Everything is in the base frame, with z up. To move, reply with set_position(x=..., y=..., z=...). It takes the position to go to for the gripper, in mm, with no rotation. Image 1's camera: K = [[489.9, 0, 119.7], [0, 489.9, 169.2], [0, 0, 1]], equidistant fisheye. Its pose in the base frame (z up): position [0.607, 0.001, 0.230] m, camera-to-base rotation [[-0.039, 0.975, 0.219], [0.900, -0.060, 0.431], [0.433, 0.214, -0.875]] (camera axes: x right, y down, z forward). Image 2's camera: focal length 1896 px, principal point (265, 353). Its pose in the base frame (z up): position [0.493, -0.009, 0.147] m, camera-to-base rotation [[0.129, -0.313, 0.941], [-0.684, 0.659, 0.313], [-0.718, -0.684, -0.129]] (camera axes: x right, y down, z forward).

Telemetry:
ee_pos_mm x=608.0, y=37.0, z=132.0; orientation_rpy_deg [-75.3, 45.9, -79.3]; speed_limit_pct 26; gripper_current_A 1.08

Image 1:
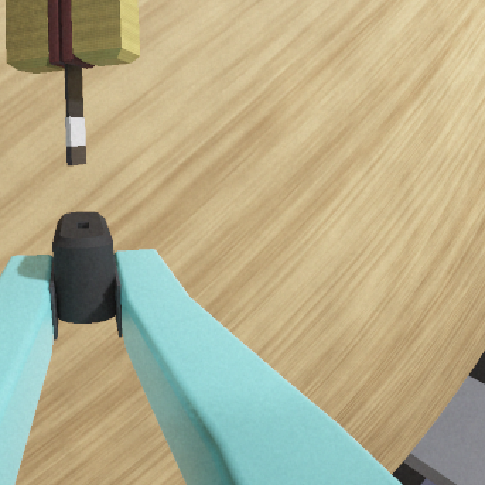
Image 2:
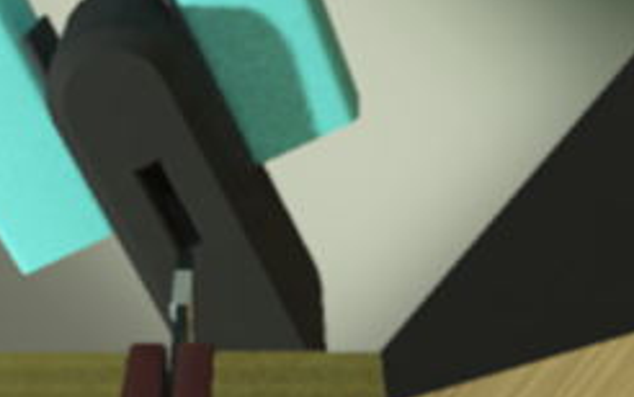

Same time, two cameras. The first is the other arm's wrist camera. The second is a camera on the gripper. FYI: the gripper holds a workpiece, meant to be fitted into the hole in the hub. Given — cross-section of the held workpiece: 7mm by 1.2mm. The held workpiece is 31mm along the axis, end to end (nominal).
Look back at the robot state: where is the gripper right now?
x=608.0, y=37.0, z=132.0
